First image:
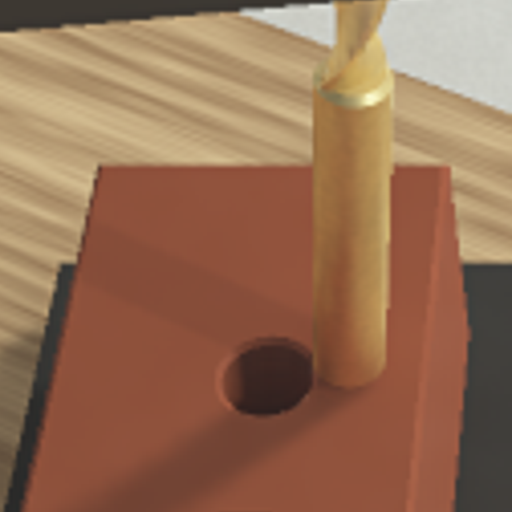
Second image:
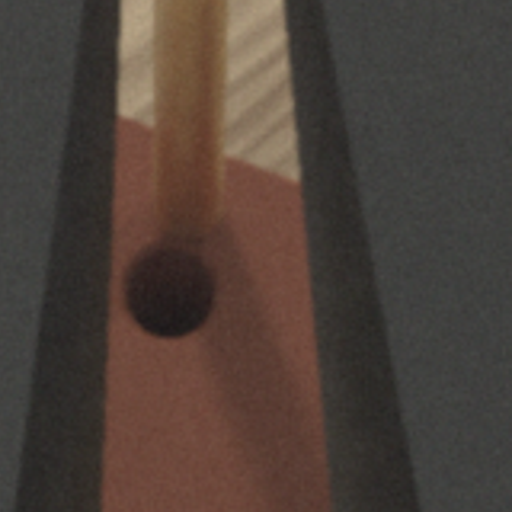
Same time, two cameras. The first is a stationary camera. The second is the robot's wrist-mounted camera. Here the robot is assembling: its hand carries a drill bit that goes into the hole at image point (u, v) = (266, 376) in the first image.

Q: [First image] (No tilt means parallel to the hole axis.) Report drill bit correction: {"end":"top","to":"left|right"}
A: {"end":"top","to":"left"}
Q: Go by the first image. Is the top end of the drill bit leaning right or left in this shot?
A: Right.
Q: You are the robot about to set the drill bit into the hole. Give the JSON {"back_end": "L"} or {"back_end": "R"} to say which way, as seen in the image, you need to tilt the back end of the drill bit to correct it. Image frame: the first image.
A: {"back_end": "L"}
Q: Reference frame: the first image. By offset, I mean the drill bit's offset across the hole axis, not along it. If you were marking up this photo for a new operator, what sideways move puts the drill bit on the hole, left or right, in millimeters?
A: Left, 6.2 mm
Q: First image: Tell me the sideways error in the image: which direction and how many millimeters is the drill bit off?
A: Right, 6.2 mm
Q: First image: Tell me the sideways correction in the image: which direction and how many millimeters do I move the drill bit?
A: Left, 6.2 mm
